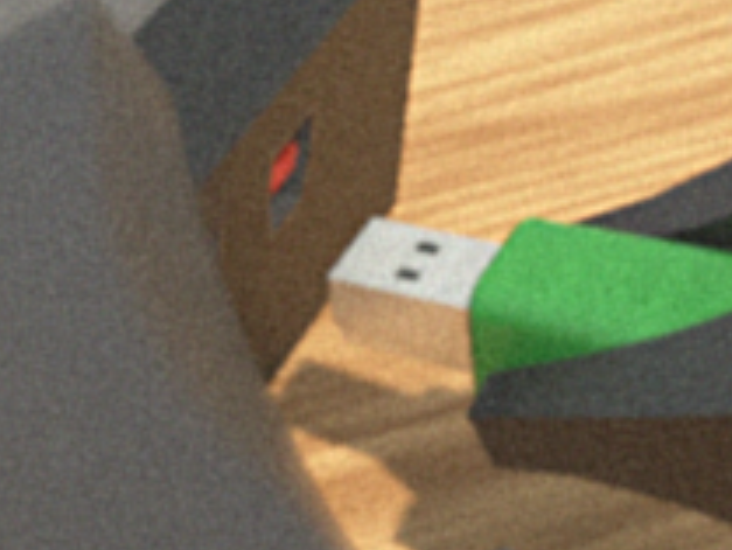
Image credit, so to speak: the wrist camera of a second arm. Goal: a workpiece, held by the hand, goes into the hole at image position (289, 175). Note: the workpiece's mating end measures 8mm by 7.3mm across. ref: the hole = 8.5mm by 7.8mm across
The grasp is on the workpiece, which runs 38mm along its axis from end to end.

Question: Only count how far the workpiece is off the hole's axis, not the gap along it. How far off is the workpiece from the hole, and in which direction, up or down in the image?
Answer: 6.9 mm down
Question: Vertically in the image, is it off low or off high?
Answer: Low
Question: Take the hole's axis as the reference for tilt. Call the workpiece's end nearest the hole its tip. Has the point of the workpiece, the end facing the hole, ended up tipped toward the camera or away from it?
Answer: Away from it
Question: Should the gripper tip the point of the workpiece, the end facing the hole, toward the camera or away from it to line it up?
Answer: Toward the camera
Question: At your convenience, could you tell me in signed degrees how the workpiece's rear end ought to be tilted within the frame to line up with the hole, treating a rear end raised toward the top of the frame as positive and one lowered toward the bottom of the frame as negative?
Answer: -3°
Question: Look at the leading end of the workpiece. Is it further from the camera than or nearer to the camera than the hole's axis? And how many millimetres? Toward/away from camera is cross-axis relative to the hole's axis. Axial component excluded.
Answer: 3.6 mm nearer
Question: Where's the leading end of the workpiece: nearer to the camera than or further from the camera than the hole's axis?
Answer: nearer
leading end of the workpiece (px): (353, 284)
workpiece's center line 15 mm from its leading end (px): (539, 326)
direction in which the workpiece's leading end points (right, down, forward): [-0.80, -0.17, 0.57]
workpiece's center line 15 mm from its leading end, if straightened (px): (545, 339)
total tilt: 10 degrees
